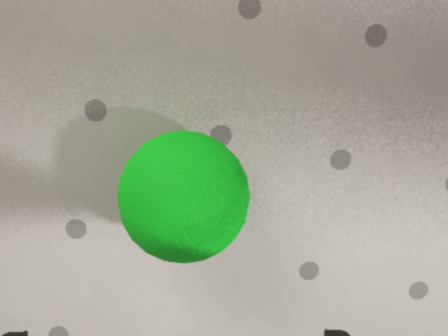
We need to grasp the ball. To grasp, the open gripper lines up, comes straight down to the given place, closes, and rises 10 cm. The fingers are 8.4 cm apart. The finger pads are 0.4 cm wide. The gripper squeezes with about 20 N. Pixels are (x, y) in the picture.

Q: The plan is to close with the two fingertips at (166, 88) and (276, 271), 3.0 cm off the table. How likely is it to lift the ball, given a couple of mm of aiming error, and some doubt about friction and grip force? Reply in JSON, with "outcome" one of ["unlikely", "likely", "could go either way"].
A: {"outcome": "could go either way"}
